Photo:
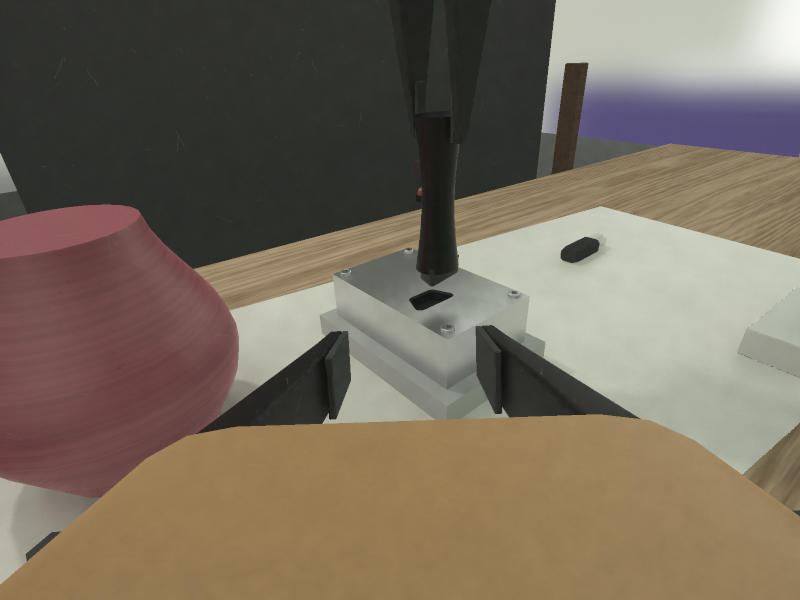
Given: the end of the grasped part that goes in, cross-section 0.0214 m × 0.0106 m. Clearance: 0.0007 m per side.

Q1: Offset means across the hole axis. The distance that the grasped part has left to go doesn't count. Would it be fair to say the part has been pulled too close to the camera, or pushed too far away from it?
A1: pulled

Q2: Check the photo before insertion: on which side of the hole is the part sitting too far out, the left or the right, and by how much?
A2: The right, 4.1 mm

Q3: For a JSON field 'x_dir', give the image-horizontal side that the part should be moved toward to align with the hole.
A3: left

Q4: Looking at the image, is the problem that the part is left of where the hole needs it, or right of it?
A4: It's right of it.

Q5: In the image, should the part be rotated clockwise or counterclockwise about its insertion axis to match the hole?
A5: clockwise
